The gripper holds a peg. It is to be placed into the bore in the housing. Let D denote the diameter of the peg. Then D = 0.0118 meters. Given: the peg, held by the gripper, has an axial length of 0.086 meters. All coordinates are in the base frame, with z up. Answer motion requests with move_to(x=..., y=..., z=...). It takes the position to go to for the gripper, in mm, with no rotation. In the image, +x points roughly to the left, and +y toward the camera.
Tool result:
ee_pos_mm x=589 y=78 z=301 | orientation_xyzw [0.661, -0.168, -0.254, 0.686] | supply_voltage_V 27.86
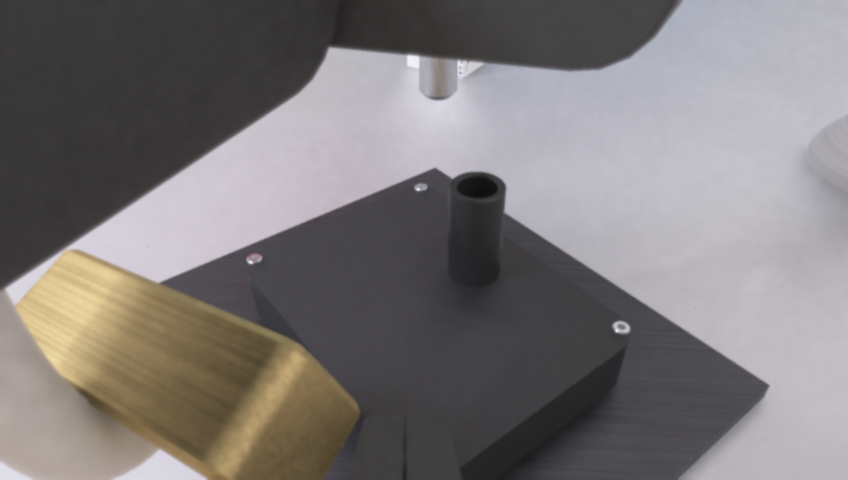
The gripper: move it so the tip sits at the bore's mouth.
move_to(x=576, y=80, z=269)

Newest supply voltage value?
27.86 V

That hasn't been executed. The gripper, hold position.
move_to(x=589, y=78, z=301)
